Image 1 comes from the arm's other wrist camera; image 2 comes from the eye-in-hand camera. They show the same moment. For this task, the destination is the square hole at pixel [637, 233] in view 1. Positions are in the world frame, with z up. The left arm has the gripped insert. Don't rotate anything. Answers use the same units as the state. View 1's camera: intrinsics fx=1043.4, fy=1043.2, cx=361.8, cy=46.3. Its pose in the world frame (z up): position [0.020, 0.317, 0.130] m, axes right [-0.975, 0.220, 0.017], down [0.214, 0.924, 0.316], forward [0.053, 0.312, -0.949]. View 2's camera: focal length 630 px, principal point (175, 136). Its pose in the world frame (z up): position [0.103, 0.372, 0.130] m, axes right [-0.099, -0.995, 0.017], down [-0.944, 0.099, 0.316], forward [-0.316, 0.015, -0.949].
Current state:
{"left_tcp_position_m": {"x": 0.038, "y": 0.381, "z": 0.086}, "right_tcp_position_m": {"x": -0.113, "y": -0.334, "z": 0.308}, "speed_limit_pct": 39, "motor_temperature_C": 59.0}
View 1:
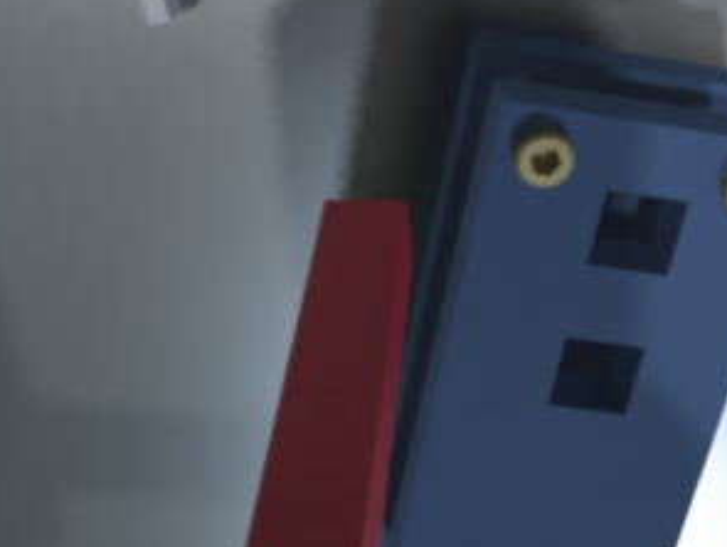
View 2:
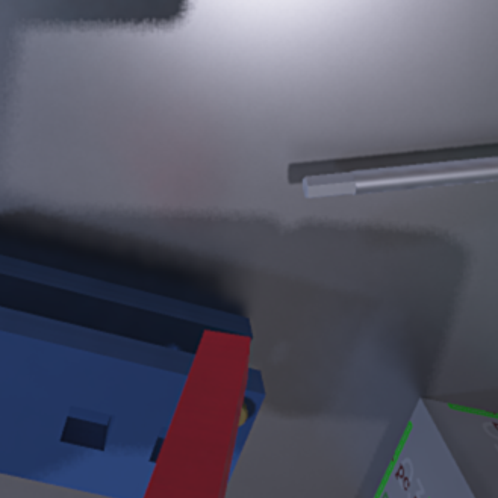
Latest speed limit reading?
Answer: 39%
